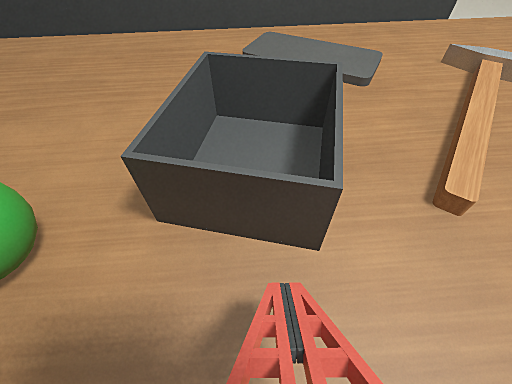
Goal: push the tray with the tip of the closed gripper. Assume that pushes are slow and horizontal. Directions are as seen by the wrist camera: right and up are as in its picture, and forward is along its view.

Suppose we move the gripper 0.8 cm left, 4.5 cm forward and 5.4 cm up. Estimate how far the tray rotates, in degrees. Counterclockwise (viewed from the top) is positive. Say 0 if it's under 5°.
0

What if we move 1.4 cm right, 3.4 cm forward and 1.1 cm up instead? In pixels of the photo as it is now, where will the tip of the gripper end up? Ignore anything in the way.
(304, 243)

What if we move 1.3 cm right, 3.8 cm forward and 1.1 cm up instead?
(300, 241)
